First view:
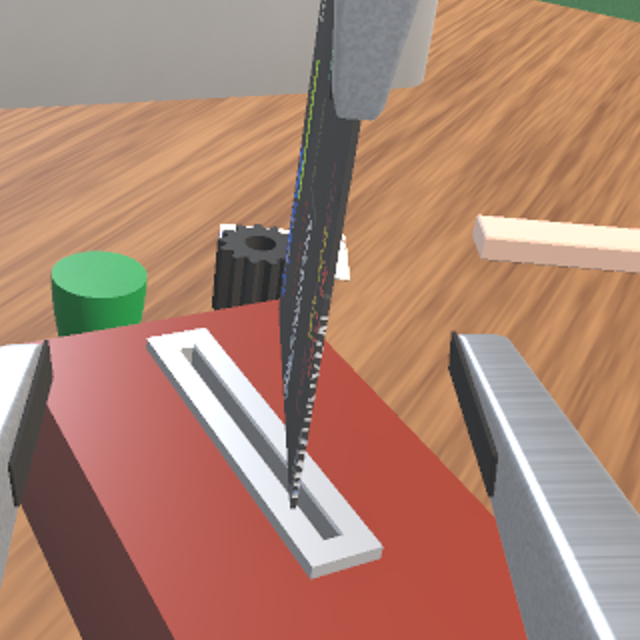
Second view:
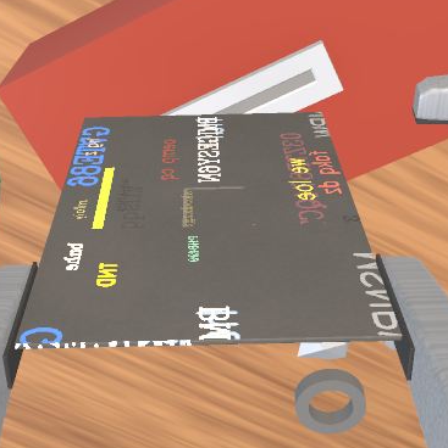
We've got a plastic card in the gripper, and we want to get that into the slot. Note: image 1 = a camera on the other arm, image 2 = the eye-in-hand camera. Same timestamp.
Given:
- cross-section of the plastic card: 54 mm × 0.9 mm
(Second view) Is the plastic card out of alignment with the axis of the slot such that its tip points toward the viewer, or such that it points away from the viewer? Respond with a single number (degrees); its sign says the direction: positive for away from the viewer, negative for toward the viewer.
1

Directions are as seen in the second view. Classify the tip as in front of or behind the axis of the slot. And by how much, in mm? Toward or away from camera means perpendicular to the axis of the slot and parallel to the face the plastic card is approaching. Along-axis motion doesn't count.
5 mm in front

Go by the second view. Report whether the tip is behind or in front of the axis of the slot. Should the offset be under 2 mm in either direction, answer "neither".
In front

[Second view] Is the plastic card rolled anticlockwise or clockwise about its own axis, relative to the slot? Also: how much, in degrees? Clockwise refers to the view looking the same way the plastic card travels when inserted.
26° clockwise

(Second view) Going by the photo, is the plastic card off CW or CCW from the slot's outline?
It's off 26° CW.
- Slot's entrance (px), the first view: [251, 430]
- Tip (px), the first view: [286, 397]
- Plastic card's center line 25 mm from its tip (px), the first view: [304, 273]
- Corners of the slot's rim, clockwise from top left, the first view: [179, 347], [193, 344], [340, 533], [324, 538]
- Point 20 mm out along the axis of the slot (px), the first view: [263, 332]
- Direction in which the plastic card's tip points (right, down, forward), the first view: [-0.10, 0.83, 0.55]
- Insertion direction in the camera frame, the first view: [-0.09, 0.86, 0.51]
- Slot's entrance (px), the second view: [205, 125]
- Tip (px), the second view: [202, 116]
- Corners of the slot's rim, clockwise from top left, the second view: [101, 166], [311, 70], [316, 81], [107, 176]
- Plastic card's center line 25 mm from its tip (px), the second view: [203, 161]
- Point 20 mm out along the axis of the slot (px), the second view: [202, 160]
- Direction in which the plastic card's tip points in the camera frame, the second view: [0.00, -0.49, 0.87]
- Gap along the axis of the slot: 7 mm
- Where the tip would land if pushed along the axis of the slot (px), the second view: [204, 104]
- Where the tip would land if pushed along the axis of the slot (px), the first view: [281, 431]
